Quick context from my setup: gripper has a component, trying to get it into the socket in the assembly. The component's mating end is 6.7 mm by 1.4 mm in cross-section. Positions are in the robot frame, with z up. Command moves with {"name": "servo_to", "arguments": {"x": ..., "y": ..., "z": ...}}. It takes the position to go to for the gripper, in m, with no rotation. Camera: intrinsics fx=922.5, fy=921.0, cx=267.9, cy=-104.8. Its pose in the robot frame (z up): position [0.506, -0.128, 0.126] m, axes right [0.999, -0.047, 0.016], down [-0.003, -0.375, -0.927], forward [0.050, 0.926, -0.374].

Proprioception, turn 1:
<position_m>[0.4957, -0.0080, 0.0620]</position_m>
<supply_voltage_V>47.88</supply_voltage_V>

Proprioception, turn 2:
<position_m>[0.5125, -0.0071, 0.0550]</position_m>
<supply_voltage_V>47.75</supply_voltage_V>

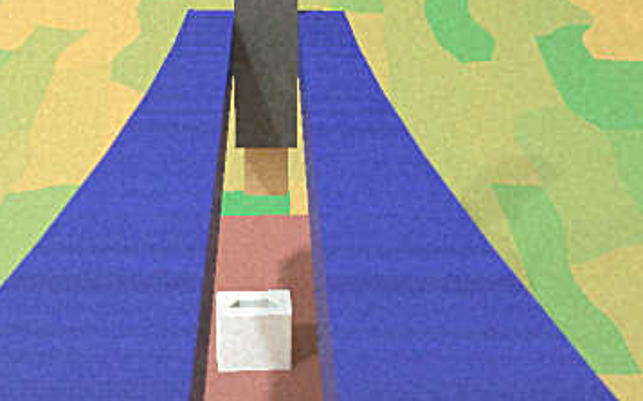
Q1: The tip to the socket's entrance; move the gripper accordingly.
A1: {"name": "servo_to", "arguments": {"x": 0.5105, "y": -0.0169, "z": 0.0433}}

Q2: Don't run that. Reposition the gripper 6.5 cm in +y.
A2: {"name": "servo_to", "arguments": {"x": 0.5125, "y": 0.0579, "z": 0.0550}}

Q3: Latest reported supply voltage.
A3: 47.75 V
